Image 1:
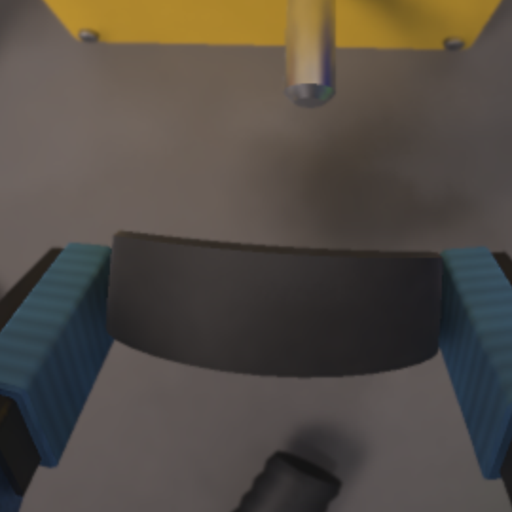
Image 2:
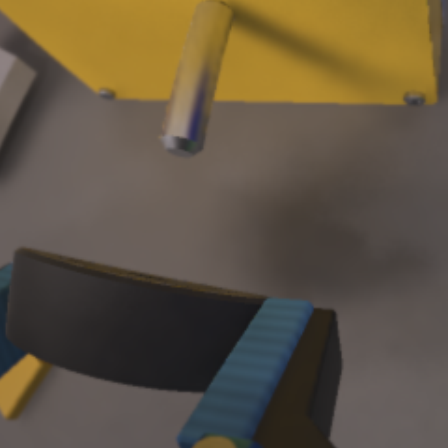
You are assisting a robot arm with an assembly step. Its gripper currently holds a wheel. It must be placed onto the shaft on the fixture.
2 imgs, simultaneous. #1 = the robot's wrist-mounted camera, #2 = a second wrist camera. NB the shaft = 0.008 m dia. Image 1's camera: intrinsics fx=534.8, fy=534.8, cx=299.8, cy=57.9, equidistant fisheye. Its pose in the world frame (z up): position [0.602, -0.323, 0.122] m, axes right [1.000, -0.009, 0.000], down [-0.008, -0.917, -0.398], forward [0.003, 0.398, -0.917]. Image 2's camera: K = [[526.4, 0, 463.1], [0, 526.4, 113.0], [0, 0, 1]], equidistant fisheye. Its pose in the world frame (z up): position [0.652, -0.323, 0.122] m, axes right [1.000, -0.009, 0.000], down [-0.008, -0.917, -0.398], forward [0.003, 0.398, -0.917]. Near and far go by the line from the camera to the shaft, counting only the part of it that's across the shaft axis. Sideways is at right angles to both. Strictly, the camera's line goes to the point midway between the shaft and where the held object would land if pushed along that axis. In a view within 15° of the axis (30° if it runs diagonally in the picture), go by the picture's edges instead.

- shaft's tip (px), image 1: (309, 102)
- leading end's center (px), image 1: (278, 246)
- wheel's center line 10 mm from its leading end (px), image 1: (273, 313)
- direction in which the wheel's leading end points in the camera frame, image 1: [0.06, -0.93, 0.35]
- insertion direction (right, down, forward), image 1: [0.03, -0.92, 0.40]
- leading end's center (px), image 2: (147, 276)
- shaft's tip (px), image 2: (179, 152)
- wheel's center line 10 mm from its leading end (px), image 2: (141, 334)
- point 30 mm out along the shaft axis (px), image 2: (153, 329)
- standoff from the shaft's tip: 22 mm
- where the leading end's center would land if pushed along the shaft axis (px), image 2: (167, 156)
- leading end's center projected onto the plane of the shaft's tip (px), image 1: (283, 107)

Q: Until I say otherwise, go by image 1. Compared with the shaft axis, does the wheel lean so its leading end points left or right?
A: right

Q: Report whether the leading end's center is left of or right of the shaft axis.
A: left

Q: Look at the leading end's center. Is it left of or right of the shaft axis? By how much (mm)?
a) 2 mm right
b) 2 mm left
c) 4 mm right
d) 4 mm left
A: d

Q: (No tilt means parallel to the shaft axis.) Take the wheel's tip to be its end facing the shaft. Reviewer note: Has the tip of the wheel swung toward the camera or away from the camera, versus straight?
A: The tip has swung 3° toward the camera.

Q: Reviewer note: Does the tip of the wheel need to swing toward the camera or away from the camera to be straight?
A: The tip needs to swing 3° away from the camera.

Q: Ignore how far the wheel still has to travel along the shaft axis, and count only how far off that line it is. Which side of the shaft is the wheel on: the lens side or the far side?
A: the far side

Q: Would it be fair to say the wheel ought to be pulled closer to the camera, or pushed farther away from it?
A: pulled

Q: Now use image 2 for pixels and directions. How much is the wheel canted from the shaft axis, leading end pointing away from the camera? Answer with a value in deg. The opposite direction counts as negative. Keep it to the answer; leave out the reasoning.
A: -4

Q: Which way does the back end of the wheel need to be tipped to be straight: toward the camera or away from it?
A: The back end needs to be tipped toward the camera.
